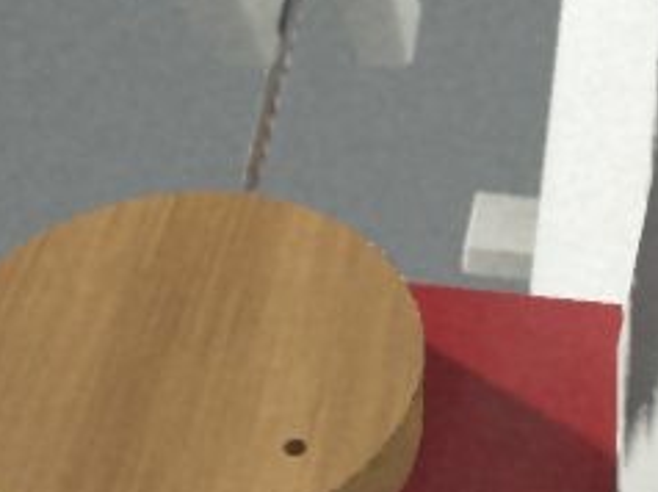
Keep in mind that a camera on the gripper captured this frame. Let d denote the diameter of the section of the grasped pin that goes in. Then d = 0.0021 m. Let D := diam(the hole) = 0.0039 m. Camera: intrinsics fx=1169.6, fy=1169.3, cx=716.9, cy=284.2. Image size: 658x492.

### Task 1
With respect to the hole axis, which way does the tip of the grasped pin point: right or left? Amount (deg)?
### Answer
9° left
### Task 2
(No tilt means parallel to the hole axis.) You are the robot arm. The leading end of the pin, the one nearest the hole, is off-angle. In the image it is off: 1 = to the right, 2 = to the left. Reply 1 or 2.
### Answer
2
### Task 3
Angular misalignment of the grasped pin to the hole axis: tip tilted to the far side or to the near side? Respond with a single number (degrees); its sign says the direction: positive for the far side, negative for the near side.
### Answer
19
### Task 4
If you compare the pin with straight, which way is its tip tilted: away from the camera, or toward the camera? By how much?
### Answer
Away from the camera, 19 degrees
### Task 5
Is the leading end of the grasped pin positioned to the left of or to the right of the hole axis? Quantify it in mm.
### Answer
3.1 mm left
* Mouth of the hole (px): [295, 447]
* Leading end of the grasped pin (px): [247, 193]
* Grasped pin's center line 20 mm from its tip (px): [265, 119]
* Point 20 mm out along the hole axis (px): [288, 379]
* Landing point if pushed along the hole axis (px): [276, 444]
